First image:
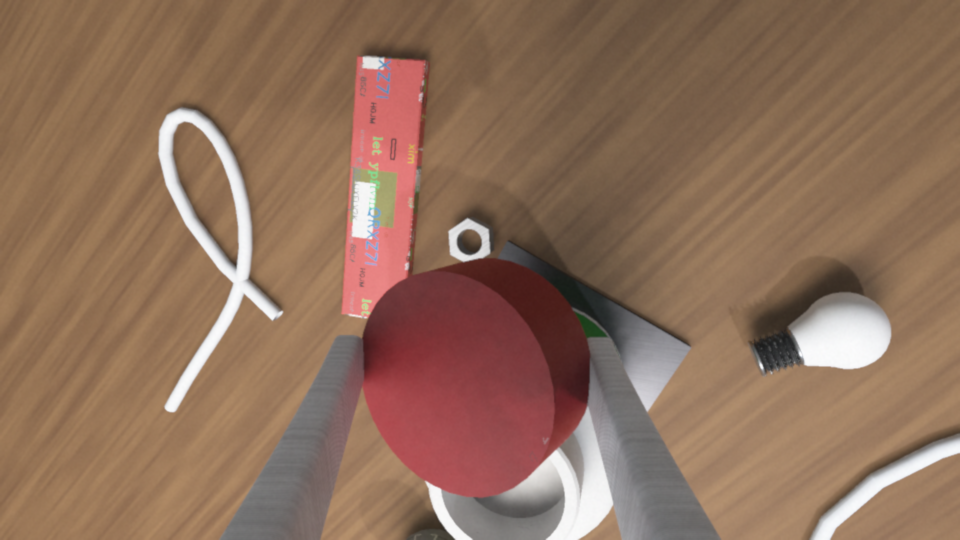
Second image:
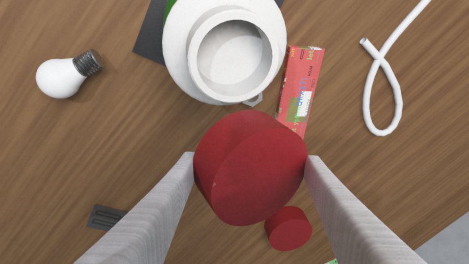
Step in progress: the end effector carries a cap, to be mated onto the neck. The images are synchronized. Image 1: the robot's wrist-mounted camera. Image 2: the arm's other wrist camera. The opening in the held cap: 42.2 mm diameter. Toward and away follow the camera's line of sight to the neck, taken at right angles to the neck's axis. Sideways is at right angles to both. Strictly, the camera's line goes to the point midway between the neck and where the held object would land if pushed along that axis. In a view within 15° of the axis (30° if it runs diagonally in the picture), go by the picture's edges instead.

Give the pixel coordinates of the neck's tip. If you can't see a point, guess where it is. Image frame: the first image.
(501, 492)
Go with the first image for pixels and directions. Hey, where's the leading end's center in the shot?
(495, 359)
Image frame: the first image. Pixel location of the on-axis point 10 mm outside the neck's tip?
(493, 514)
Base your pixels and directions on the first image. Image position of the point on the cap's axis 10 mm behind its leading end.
(471, 372)
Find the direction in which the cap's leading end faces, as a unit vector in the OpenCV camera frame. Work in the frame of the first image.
[0.53, -0.16, 0.83]
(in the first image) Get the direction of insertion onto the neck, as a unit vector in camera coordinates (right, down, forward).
[0.24, -0.17, 0.95]
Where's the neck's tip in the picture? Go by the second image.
(235, 60)
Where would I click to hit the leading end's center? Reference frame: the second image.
(239, 157)
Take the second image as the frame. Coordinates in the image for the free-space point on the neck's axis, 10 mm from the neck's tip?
(240, 67)
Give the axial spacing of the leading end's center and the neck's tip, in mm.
13.7
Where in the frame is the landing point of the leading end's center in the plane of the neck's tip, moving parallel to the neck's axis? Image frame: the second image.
(233, 141)
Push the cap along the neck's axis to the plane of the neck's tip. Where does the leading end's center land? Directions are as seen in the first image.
(506, 342)
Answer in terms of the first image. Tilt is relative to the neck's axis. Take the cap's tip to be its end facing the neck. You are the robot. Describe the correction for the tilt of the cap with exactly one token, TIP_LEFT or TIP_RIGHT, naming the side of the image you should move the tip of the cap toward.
TIP_LEFT
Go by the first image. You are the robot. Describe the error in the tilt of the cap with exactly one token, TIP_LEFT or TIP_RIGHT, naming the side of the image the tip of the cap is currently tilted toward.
TIP_RIGHT
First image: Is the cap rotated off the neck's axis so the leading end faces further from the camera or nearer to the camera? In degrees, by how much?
7.8° nearer
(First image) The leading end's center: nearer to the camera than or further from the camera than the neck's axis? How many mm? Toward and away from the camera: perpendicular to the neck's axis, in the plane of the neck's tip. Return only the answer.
37.7 mm nearer
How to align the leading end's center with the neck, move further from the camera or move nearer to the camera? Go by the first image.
further
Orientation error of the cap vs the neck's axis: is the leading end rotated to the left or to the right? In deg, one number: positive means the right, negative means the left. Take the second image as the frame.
-16.6
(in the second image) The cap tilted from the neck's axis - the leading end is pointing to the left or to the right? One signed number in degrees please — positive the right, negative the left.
-16.6
